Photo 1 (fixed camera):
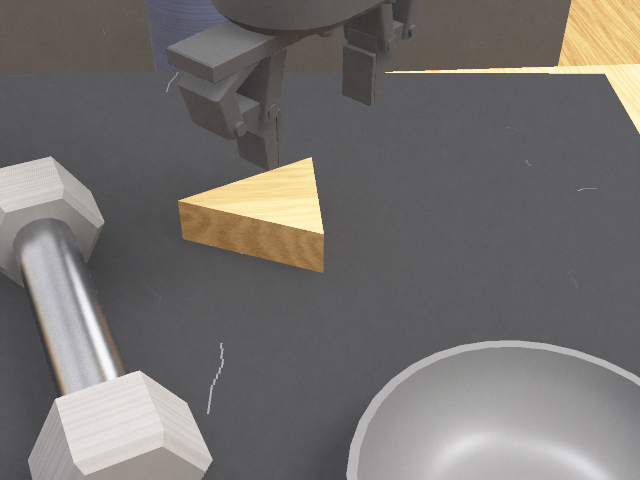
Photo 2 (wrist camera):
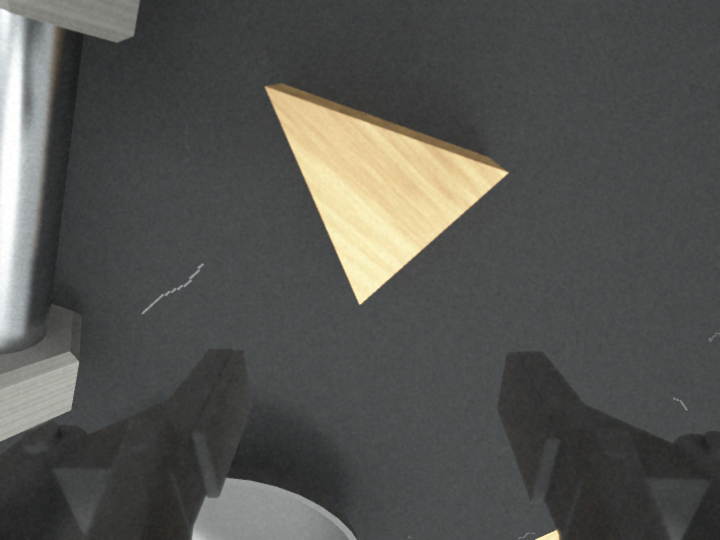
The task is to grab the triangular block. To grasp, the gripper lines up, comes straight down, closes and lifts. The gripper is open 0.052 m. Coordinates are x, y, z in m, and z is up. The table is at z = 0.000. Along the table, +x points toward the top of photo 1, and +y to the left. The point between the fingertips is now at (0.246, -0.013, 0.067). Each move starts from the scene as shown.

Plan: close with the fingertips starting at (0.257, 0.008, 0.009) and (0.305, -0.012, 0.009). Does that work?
No

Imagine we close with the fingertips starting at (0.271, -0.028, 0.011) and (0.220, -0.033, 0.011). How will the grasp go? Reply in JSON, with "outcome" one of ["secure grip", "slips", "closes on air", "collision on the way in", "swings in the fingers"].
{"outcome": "closes on air"}
